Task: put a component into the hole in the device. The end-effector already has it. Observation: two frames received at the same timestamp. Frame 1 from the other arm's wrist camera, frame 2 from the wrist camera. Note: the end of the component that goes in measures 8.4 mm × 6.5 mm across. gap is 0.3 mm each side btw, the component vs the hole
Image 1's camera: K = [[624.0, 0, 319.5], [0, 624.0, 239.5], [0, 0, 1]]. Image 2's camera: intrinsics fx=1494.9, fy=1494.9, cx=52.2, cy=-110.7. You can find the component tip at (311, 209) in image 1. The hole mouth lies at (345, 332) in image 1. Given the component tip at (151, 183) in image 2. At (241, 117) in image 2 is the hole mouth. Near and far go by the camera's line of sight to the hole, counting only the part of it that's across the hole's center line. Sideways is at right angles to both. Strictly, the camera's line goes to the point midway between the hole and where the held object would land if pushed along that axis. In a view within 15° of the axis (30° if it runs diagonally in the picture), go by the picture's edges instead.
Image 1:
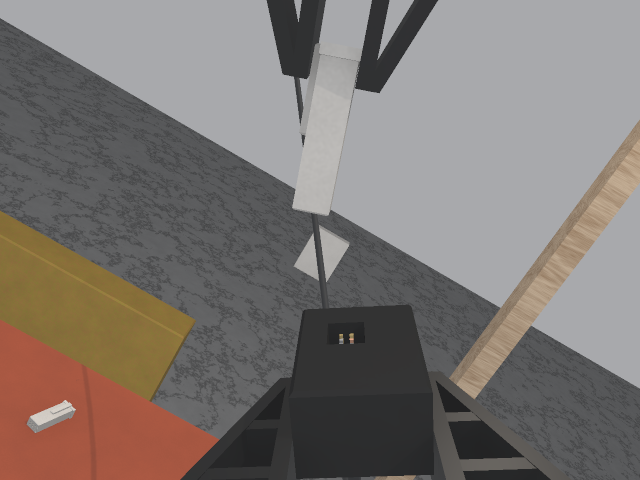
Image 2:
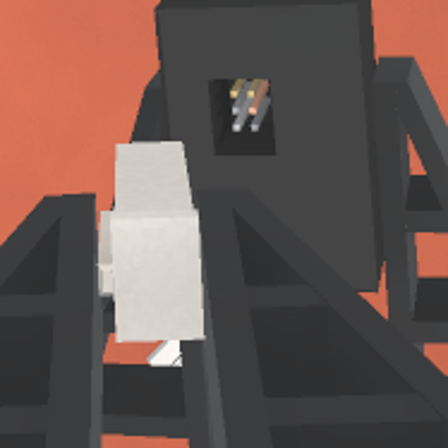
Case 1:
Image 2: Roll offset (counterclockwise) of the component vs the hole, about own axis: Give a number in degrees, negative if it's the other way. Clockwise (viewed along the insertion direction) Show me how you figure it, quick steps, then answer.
Across its leading end, its midline runs from (118, 185) to (184, 182)
Matched to the hole, that would run from (118, 186) to (184, 181)
So it's rolled about 2° clockwise
Answer: -2

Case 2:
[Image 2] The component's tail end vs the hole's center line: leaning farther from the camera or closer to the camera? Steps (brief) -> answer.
Leading end at (151, 183)
20 mm back along its center line: (155, 246)
If it were straight, that would be at (99, 271)
The difference has a component of 45.8 px closer to the camera
At about 10.45 px/mm, that's 45.8 / 10.45 = 4.4 mm
Its tail end leans asin(4.4 / 20) = 13° that way, so its leading end points farther from the camera
Answer: closer

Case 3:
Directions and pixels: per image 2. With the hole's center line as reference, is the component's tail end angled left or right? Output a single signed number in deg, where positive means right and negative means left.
9
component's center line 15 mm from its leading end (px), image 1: (327, 127)
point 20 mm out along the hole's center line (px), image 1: (339, 232)
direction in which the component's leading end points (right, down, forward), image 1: [-0.19, 0.96, 0.20]
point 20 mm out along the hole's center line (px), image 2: (208, 184)
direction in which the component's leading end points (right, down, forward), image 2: [0.05, -0.07, 1.00]
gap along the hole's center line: 24.1 mm
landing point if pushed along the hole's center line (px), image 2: (198, 104)
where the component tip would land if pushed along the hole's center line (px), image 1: (320, 330)

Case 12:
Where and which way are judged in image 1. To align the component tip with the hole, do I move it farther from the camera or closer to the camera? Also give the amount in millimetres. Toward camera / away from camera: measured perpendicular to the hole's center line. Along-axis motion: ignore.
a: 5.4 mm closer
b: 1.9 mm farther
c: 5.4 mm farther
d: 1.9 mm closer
d

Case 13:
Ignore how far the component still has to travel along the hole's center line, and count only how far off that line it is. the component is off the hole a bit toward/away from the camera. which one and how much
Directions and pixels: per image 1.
away, 1.9 mm
